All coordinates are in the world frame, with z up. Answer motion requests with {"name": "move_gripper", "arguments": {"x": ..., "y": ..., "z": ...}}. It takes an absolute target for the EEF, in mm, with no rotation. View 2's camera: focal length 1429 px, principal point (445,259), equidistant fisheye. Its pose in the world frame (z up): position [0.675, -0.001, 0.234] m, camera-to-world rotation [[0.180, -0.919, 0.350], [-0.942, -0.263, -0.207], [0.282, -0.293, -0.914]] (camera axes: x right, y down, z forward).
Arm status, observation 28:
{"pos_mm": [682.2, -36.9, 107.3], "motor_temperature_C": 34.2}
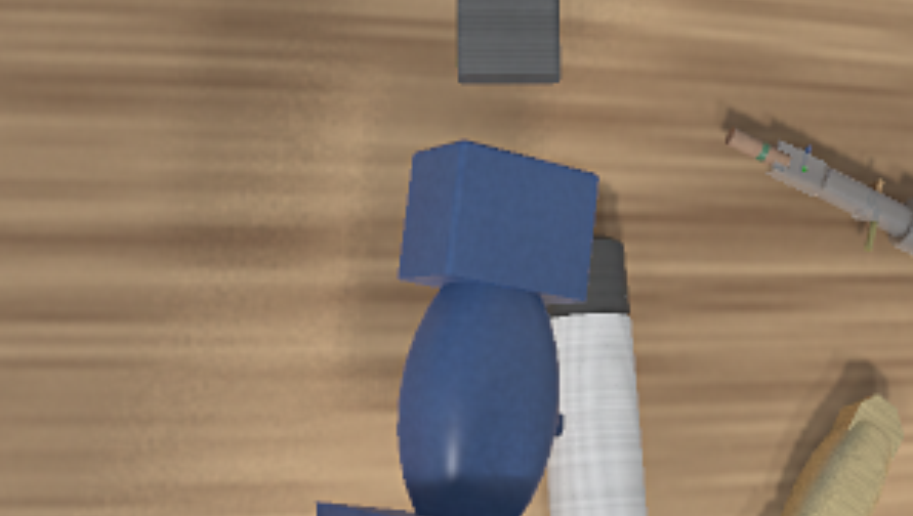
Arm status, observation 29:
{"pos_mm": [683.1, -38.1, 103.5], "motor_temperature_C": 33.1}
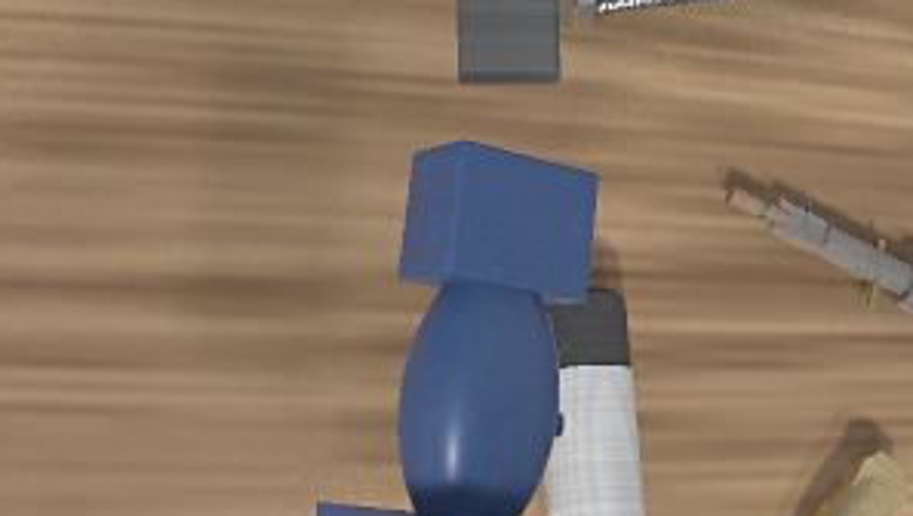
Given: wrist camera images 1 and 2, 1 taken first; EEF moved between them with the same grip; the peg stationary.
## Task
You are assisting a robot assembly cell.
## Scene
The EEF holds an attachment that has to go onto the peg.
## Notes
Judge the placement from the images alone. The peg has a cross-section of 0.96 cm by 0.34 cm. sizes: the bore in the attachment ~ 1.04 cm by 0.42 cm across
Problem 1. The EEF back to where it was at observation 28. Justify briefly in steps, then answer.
Now at [683.1, -38.1, 103.5]
Move by [-0.9, 1.2, 3.8]
x: 683.1 - 0.9 = 682.2
y: -38.1 + 1.2 = -36.9
z: 103.5 + 3.8 = 107.3
=> {"name": "move_gripper", "arguments": {"x": 682.2, "y": -36.9, "z": 107.3}}
